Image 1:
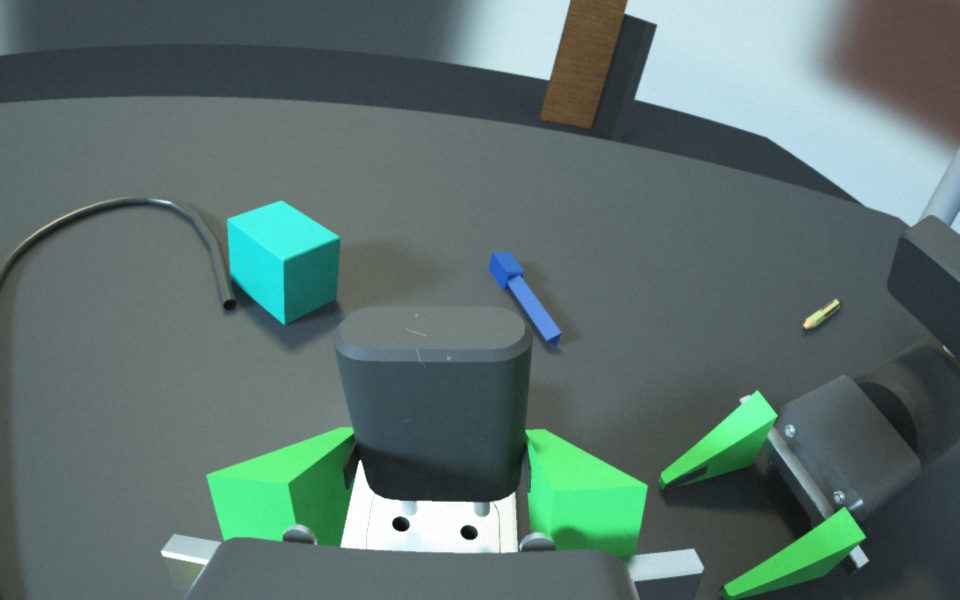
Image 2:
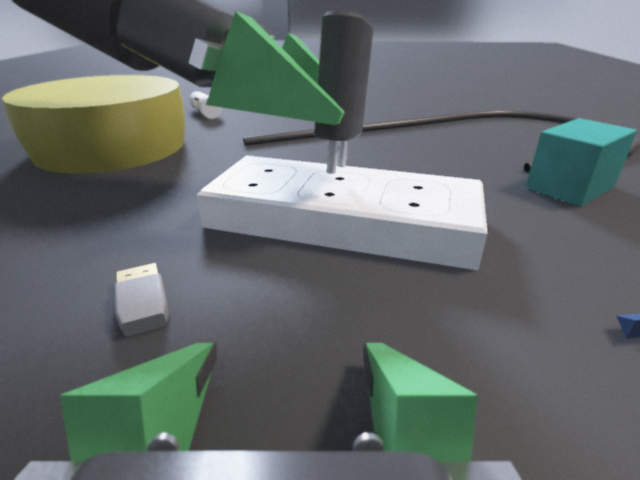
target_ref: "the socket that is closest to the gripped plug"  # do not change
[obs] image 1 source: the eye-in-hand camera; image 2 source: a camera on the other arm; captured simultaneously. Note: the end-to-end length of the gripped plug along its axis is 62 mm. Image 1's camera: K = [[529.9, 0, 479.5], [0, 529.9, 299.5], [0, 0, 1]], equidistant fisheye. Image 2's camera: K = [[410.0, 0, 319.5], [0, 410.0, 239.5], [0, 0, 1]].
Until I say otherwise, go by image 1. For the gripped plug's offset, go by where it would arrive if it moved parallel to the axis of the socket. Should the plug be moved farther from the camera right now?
No

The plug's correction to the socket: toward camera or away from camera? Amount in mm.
Toward camera, 1.1 mm.

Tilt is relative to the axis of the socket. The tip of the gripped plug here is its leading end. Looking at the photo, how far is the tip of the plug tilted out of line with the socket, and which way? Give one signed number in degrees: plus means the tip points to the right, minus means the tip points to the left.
12°

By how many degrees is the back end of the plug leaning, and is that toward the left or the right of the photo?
12°, toward the left.

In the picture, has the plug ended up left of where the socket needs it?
No
